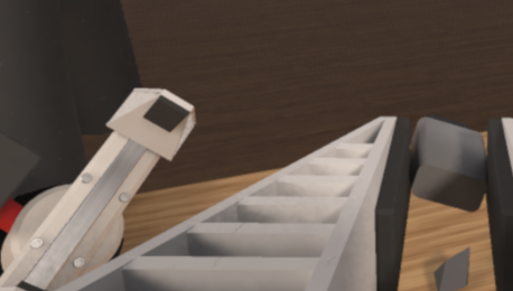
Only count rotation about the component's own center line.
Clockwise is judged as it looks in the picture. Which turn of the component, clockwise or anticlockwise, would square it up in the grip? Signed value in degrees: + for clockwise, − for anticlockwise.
-17.4
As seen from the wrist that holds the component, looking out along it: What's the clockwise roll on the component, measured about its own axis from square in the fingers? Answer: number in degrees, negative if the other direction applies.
+17.4
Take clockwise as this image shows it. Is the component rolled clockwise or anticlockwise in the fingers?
Clockwise
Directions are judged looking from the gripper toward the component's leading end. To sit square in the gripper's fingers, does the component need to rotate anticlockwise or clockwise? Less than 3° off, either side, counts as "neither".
Anticlockwise
